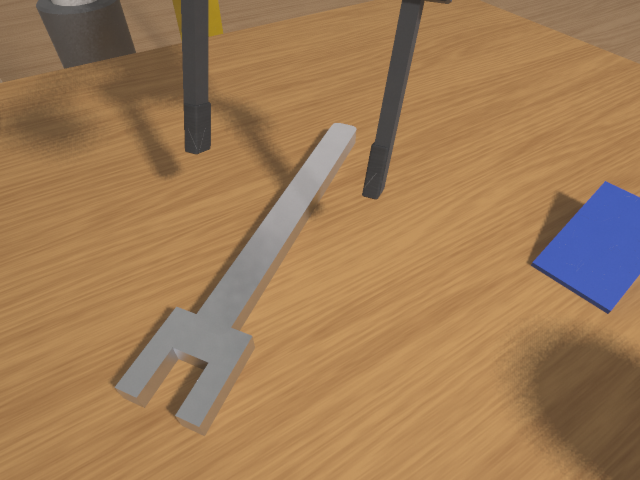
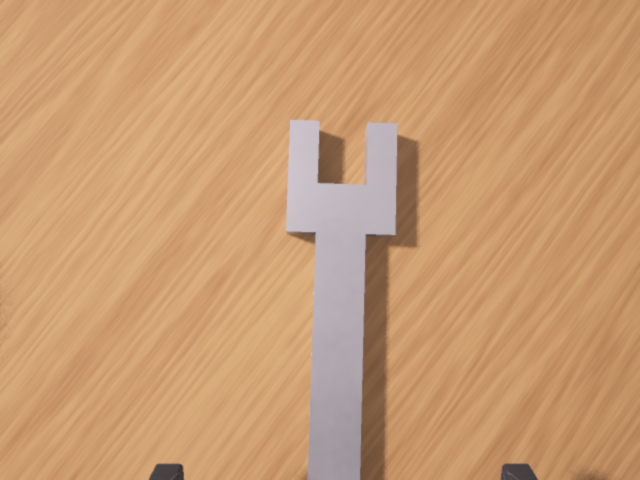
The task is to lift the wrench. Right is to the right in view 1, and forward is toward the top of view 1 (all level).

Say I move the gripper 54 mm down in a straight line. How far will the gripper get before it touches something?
About 43 mm
